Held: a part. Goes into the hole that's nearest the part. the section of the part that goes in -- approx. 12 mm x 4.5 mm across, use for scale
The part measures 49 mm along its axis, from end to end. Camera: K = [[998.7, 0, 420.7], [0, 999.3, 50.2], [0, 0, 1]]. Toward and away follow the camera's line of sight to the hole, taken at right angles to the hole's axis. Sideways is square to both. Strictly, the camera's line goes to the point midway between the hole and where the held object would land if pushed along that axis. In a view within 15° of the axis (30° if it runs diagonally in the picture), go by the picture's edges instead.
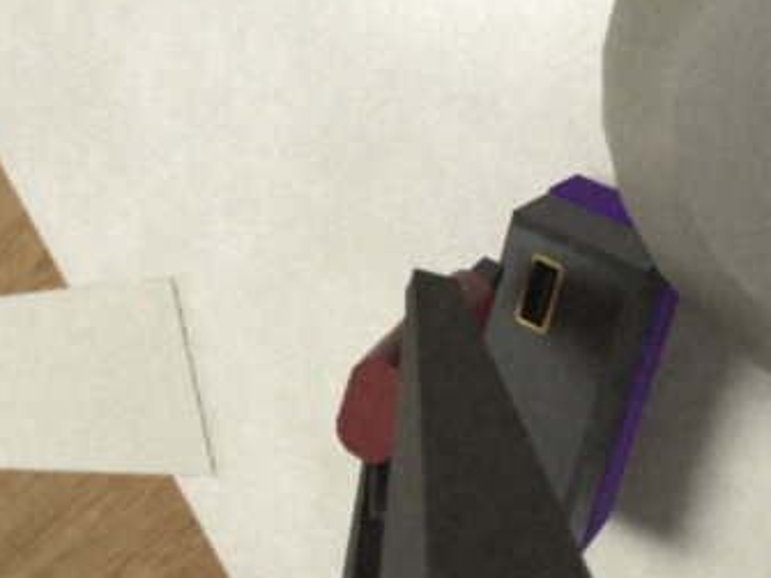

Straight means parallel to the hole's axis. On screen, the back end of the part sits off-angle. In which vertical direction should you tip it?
Up
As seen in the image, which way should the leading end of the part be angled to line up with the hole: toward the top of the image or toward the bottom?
bottom
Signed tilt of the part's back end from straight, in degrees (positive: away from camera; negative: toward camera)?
-6°
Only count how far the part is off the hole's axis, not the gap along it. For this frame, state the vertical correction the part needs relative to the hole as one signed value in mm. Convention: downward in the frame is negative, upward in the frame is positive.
-6 mm
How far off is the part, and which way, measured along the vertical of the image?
6 mm toward the top
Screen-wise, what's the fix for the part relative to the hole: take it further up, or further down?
Take it further down on the screen.
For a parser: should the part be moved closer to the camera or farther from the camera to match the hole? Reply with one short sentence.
It should be moved closer to the camera.
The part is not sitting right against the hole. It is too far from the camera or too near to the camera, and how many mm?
Too far from the camera, by 4 mm.
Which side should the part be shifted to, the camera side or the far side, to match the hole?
The camera side, 4 mm.
